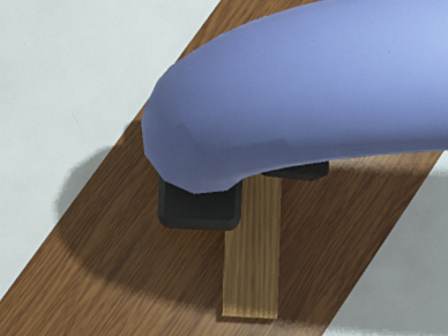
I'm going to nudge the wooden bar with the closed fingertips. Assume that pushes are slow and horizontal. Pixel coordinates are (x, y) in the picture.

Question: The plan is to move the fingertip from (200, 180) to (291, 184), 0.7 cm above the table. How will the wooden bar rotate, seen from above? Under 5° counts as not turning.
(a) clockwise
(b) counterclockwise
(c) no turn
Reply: a
